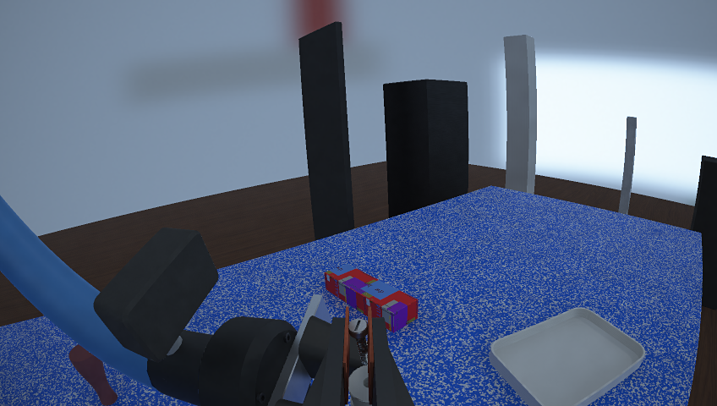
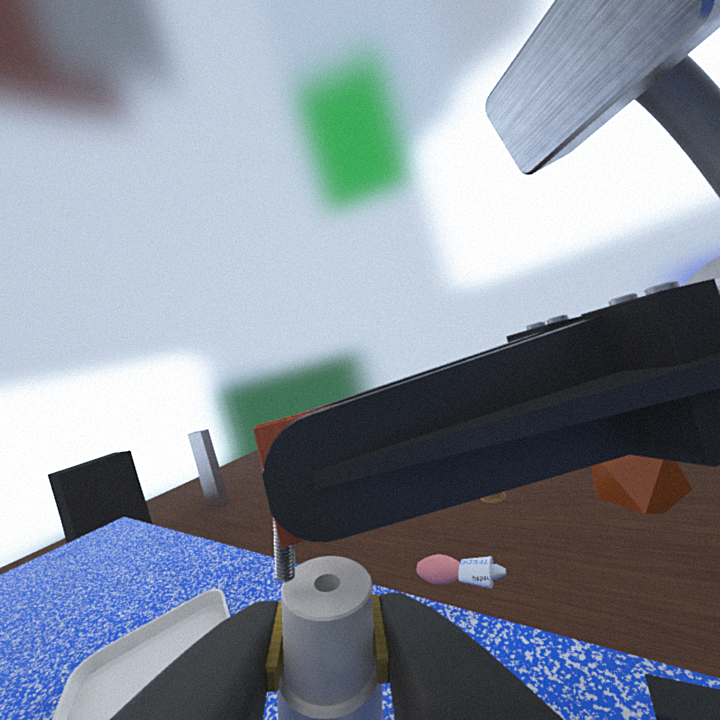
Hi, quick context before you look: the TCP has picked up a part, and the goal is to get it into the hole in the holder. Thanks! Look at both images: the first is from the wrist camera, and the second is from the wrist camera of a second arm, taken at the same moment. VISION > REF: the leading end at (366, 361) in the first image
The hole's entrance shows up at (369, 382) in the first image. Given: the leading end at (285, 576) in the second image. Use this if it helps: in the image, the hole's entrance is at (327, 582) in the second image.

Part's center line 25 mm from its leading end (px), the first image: (357, 325)
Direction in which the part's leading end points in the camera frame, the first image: [0.15, 0.86, 0.49]
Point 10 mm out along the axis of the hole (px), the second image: (325, 535)
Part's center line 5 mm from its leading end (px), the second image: (284, 551)
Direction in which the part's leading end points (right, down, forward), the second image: [0.03, 1.00, 0.03]
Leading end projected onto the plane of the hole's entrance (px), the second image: (286, 593)
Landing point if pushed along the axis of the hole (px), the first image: (367, 366)
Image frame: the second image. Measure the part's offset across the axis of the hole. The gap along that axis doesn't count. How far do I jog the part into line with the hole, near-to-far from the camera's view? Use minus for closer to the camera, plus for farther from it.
+2 mm
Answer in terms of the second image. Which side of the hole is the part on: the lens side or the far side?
the lens side
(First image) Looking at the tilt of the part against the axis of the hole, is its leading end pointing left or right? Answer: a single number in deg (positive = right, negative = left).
0
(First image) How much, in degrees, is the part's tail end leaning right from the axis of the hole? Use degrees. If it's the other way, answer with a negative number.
0
